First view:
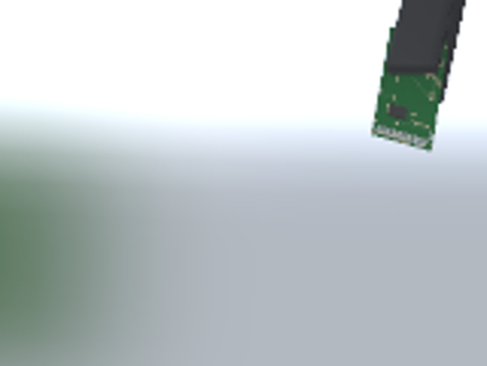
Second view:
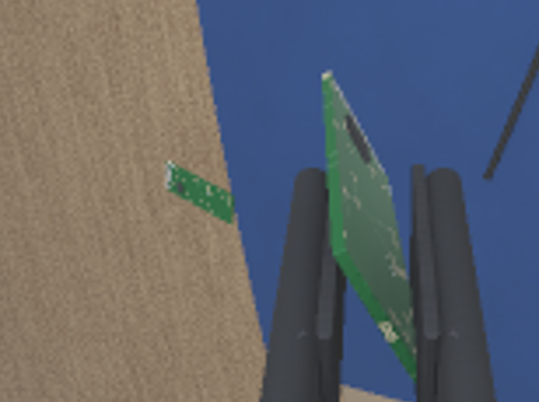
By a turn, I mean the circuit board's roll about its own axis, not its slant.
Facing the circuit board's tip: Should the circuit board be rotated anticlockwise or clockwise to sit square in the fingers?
Anticlockwise
